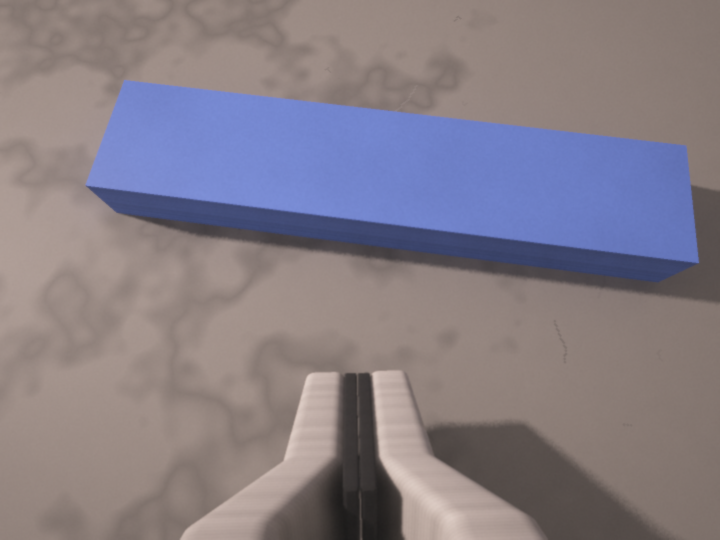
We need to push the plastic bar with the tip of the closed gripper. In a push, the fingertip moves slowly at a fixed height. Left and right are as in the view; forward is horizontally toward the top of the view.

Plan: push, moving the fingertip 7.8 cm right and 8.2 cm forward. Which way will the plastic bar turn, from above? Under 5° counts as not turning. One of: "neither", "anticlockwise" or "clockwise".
anticlockwise
